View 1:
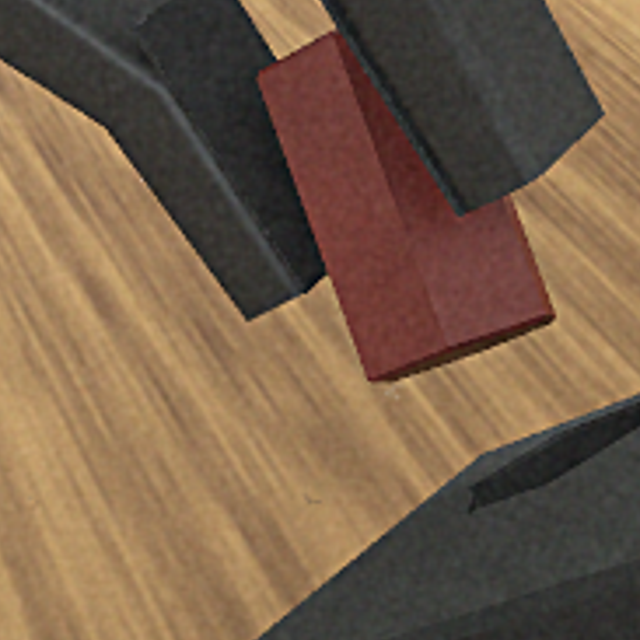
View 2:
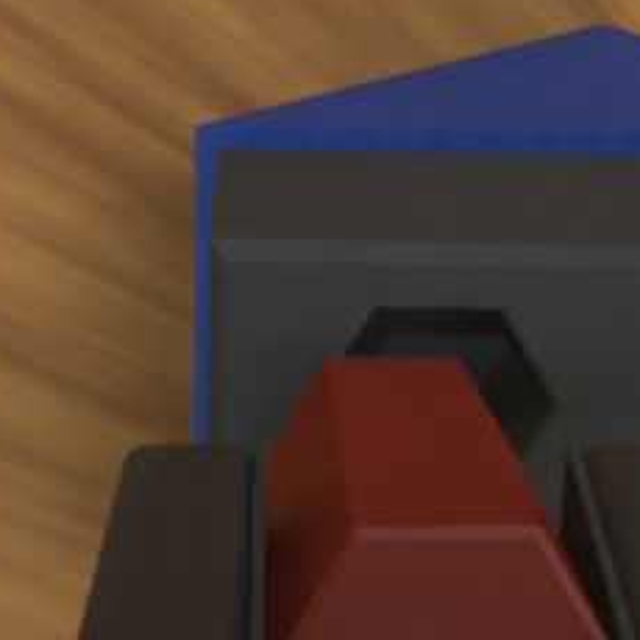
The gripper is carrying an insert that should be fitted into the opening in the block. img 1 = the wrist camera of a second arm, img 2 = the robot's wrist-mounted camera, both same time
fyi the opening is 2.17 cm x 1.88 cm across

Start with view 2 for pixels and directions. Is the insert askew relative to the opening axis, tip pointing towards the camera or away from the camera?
away
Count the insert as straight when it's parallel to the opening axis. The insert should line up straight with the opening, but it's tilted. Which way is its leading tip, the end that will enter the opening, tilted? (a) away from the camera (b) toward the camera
a
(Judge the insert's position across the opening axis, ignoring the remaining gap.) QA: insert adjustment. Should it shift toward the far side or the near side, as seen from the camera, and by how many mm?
Far side, 2.9 mm
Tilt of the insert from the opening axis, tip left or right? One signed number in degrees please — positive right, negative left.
-3.2
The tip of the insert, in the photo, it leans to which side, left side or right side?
left
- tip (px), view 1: (464, 353)
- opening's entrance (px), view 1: (553, 457)
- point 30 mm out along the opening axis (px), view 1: (404, 192)
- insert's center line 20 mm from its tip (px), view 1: (395, 167)
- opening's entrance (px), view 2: (433, 406)
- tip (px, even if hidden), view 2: (390, 469)
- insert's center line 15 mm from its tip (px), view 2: (411, 550)
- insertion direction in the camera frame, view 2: [0.00, -0.26, 0.97]
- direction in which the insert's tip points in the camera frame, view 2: [-0.02, -0.03, 1.00]
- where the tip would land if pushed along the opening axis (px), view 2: (379, 384)
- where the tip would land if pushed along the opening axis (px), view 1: (526, 462)
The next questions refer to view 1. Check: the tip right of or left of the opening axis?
left
